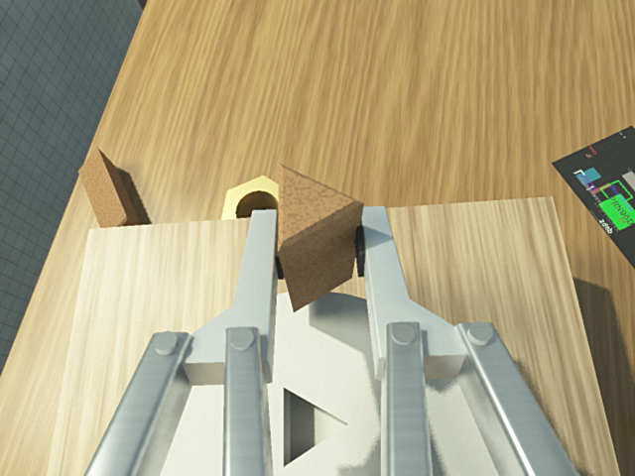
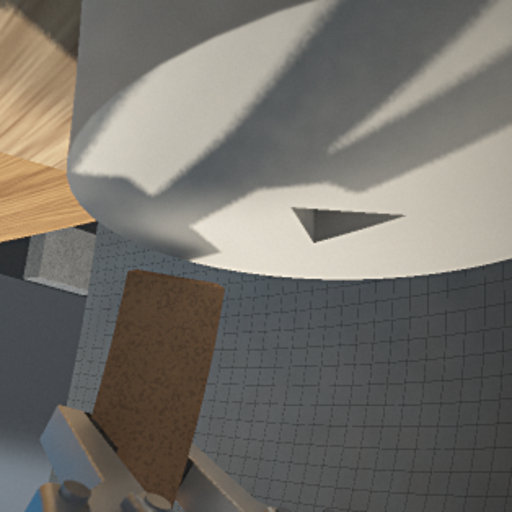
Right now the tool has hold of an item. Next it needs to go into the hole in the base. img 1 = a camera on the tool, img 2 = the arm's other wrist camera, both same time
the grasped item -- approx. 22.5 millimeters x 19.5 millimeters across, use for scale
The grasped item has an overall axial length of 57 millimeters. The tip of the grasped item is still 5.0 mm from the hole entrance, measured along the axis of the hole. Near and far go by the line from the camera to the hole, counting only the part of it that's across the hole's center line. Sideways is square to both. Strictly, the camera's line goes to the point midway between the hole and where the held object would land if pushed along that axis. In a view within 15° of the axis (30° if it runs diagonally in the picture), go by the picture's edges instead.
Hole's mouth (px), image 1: (304, 425)
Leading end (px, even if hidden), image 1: (313, 280)
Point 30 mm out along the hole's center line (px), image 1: (288, 421)
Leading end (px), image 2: (173, 282)
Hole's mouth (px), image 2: (337, 223)
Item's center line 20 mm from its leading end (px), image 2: (155, 368)
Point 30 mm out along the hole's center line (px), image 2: (326, 399)
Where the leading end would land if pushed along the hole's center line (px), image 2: (175, 260)
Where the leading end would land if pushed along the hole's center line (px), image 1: (314, 284)

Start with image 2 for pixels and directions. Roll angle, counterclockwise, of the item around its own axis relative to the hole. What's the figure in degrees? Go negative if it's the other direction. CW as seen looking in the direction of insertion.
0

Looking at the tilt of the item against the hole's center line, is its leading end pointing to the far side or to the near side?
Far side

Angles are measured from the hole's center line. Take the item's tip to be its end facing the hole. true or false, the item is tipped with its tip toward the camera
false

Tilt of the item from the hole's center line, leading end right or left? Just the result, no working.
Right

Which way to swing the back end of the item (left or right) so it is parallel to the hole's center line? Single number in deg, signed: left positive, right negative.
-4

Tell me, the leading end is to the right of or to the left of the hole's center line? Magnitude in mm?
Left, 33.8 mm

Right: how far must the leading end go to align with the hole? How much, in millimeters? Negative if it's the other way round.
33.8

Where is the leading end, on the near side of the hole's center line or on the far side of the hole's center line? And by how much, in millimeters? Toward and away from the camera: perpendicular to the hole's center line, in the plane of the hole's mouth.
Far side, 29.6 mm

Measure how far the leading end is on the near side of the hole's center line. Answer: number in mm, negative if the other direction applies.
-29.6
